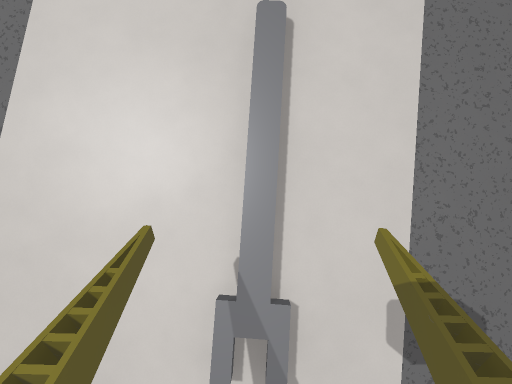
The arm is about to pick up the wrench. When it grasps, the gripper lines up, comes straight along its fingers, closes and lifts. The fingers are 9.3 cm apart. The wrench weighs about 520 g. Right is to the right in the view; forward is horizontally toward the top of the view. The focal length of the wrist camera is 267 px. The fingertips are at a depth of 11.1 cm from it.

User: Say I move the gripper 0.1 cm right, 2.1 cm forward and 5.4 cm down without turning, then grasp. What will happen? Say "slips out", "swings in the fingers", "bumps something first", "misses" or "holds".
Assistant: holds
